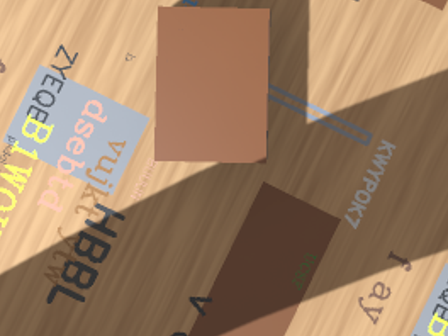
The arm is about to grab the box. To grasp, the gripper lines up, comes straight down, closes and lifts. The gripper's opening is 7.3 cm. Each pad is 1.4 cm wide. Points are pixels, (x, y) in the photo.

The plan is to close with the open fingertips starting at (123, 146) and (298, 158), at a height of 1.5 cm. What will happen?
It's held firmly, and lifts cleanly.
